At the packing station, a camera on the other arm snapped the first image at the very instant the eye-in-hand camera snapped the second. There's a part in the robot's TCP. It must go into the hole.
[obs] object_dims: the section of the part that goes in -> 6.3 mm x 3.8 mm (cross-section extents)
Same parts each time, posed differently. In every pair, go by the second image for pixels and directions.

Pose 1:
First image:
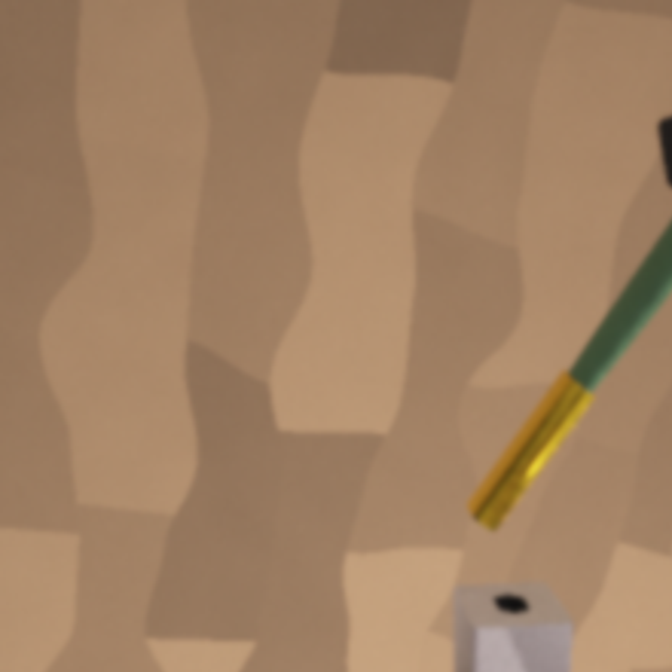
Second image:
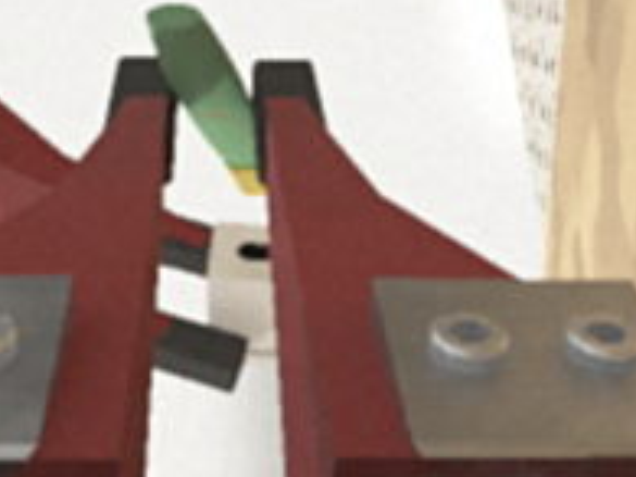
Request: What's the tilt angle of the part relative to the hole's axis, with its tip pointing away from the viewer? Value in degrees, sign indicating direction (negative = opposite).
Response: 34
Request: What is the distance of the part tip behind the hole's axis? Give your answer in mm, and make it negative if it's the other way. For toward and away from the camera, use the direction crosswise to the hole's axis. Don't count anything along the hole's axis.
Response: 4.2
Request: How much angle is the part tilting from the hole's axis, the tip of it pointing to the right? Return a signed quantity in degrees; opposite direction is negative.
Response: 6
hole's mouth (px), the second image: x=256, y=251
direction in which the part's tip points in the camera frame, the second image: [0.08, 0.28, 0.96]

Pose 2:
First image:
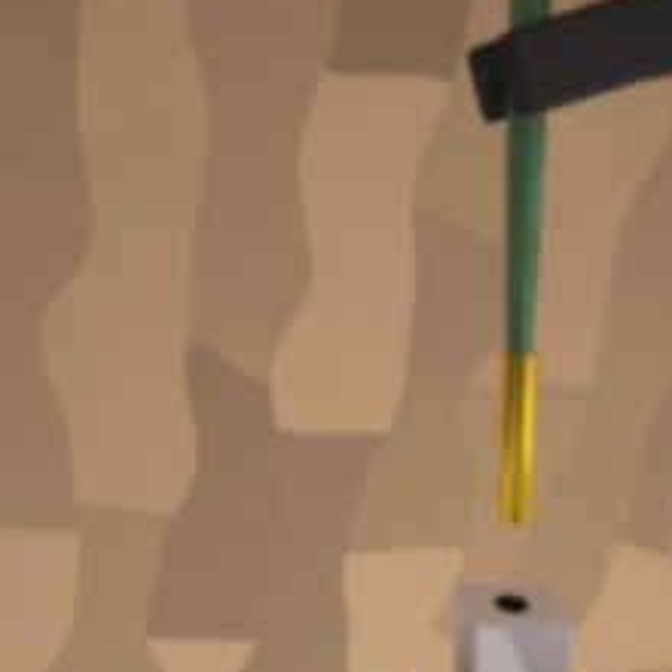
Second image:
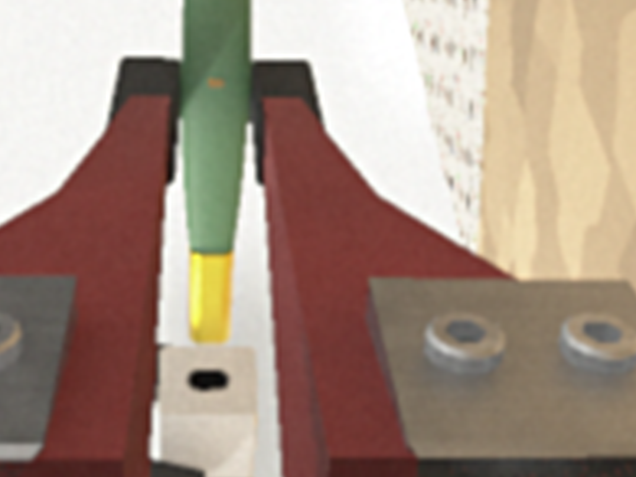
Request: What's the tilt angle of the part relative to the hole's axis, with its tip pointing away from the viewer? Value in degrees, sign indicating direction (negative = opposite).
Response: 0
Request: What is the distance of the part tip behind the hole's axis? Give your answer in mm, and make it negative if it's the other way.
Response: 0.0
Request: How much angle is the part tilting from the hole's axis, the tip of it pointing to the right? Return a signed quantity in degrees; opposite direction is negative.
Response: 0
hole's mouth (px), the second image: x=208, y=379
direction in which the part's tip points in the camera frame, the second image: [-0.05, 0.76, 0.64]

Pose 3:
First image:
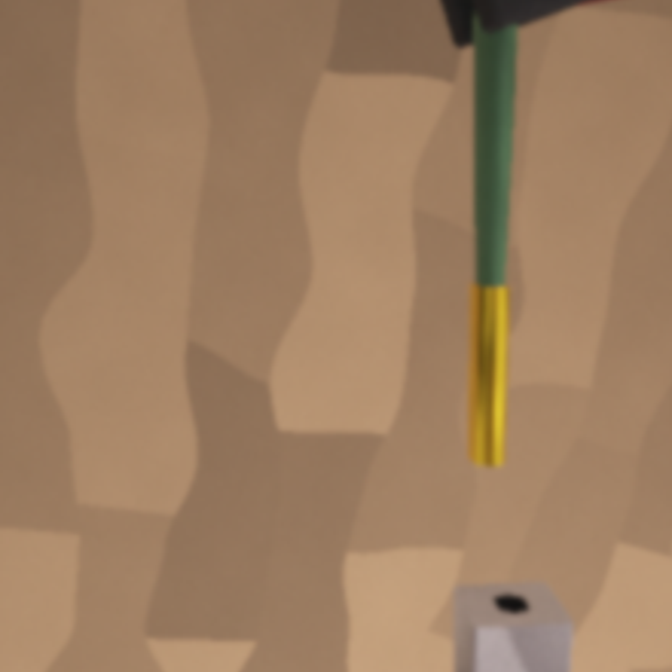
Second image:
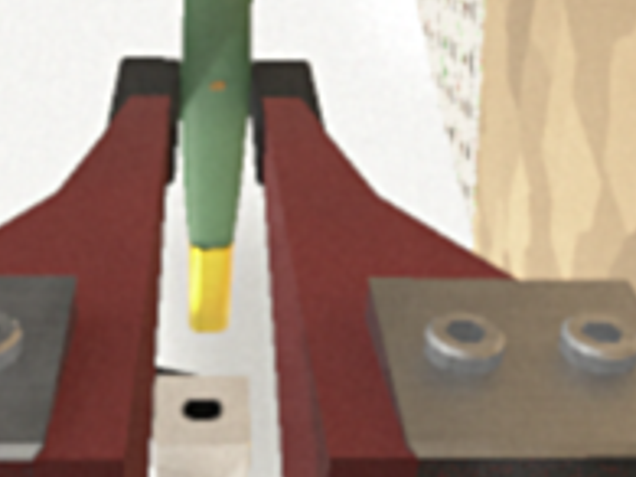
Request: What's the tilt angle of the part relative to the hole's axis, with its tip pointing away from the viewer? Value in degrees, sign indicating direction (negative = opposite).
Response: 0
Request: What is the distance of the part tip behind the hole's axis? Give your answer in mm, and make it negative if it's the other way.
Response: 3.4
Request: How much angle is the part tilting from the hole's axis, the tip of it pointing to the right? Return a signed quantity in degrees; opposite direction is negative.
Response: 0
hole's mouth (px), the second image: x=202, y=409
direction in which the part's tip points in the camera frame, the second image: [-0.06, 0.73, 0.68]

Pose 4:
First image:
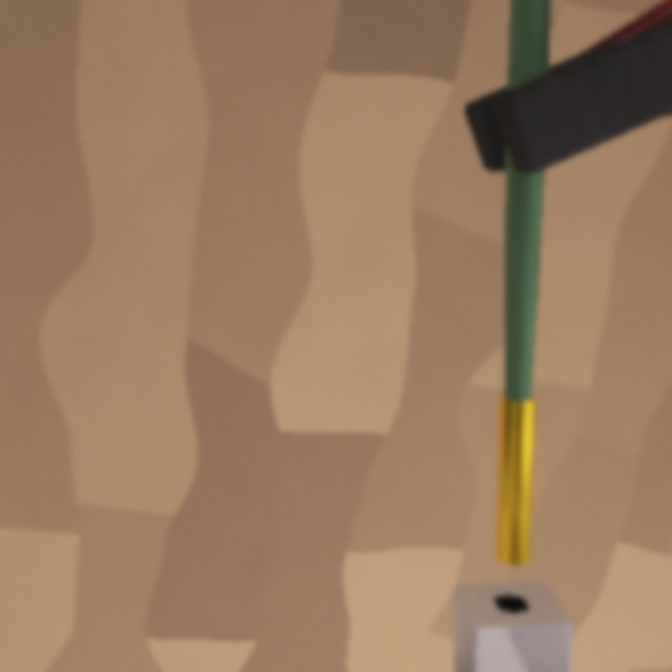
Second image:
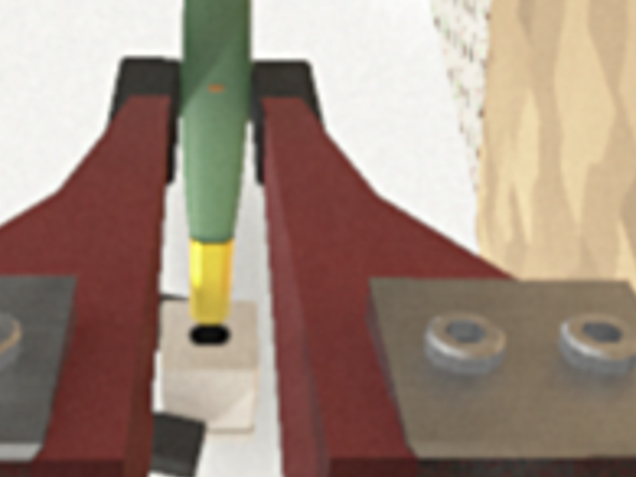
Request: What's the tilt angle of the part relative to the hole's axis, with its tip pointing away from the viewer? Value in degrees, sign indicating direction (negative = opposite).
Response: 0
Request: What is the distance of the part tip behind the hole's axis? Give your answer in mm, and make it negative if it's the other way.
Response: 0.1
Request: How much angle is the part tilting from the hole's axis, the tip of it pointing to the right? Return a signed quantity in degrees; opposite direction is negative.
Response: 0
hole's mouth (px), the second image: x=209, y=335
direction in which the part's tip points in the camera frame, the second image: [-0.06, 0.70, 0.71]
